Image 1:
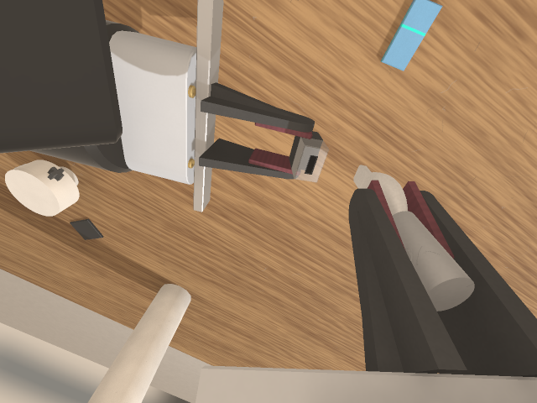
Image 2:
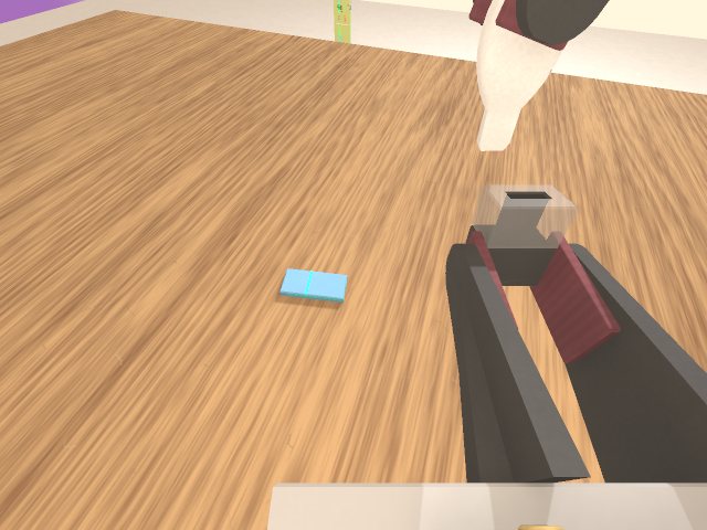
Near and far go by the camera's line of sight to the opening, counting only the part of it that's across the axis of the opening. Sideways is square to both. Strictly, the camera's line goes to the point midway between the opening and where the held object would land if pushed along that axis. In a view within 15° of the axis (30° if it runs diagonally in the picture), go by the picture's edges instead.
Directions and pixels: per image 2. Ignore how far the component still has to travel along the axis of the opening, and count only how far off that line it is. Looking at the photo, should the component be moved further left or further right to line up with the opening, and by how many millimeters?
Further right, 11.5 mm
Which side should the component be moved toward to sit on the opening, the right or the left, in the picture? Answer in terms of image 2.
right
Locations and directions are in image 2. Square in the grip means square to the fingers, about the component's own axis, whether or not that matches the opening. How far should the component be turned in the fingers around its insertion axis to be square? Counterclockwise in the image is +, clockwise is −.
10°
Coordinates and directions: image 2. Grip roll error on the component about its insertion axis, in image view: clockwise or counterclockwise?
clockwise
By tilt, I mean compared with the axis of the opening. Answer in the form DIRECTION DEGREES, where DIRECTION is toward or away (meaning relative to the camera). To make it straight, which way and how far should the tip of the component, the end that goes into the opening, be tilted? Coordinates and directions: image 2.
toward 4
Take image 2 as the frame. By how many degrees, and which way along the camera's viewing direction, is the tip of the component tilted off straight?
4° away from the camera
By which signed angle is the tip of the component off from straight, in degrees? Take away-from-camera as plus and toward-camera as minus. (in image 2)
+4°
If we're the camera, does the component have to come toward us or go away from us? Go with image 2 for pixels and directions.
toward us
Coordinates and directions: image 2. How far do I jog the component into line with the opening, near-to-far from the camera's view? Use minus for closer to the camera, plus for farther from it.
-17.4 mm
